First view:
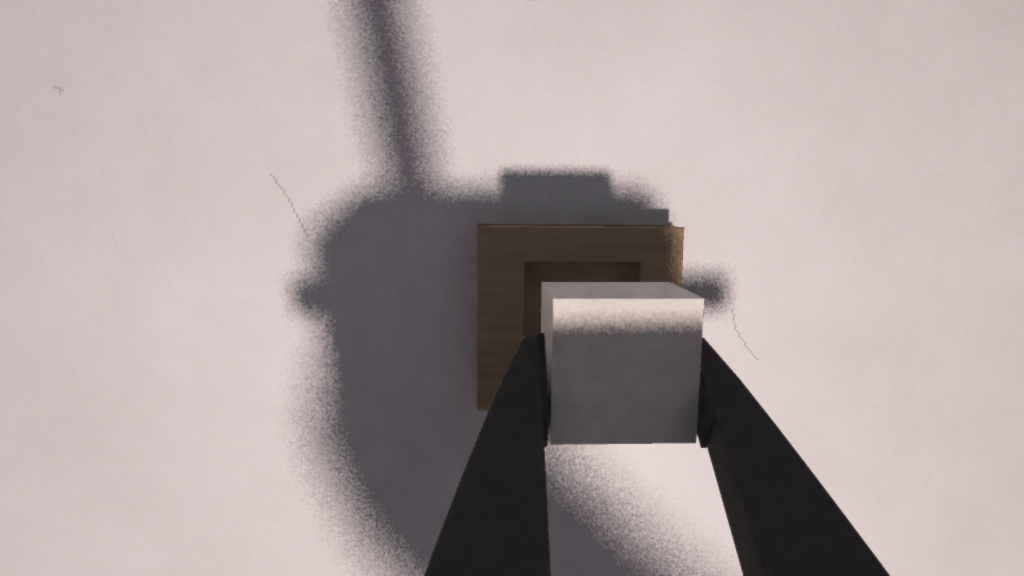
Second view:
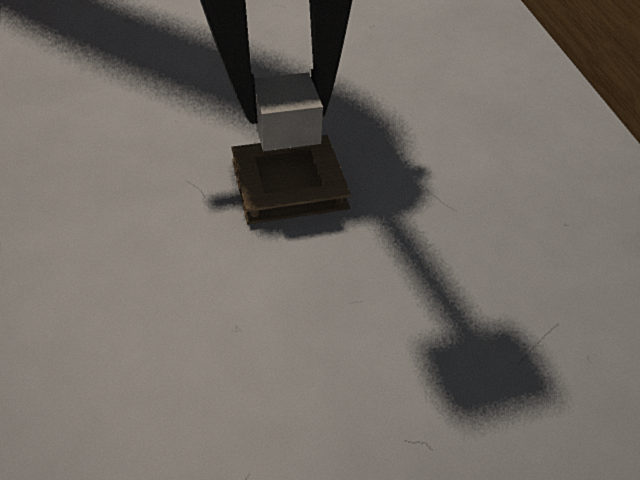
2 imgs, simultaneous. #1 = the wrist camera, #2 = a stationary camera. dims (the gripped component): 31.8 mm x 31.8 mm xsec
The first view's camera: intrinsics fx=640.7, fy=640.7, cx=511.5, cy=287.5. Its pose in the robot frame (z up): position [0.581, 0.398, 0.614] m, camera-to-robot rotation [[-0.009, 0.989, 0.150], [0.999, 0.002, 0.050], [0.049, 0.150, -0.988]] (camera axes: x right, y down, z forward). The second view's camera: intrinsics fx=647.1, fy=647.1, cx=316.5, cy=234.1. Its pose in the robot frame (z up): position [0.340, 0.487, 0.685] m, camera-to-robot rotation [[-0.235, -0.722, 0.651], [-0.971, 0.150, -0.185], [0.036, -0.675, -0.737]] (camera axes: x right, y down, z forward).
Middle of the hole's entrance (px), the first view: [581, 319]
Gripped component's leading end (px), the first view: [604, 345]
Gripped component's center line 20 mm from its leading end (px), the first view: [621, 366]
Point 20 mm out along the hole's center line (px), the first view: [593, 334]
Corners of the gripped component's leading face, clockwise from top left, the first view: [541, 281], [669, 282], [664, 405], [539, 406]
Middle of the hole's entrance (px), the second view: [288, 169]
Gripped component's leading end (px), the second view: [286, 129]
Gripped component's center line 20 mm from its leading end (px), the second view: [286, 99]
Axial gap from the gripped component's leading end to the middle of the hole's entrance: 29.5 mm
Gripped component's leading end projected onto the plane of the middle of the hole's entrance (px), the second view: [286, 169]
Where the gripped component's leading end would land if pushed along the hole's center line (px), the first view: [585, 321]
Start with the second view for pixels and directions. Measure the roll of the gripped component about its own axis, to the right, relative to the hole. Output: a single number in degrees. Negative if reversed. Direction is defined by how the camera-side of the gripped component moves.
0.0
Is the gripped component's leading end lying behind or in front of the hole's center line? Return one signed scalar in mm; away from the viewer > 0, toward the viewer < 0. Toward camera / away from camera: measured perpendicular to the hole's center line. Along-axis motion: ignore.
0.2
